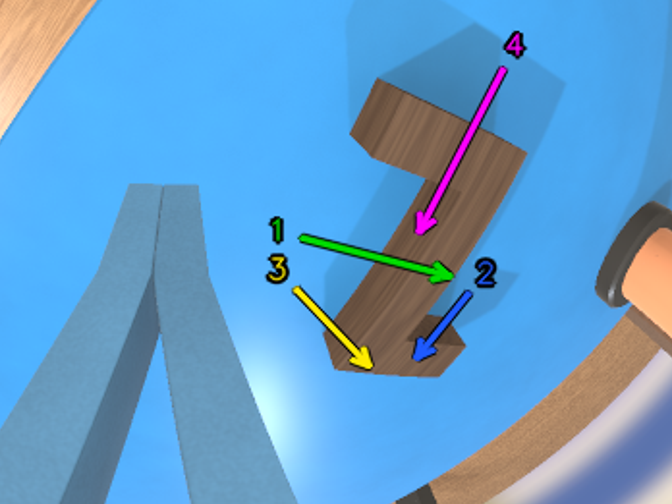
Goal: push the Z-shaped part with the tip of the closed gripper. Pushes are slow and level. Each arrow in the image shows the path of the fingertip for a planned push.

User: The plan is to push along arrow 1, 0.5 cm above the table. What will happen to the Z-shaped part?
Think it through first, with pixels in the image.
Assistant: The push goes from [302, 238] to [449, 276].
In the image, it goes mostly right.
The center of mass is at [421, 259]. Projected to the push's height, it's at [413, 249].
The push's line passes below the center of mass.
Pushing right, below the center of mass, turns it counterclockwise.
Answer: It slides, and turns counterclockwise by about 30° (seen from above).
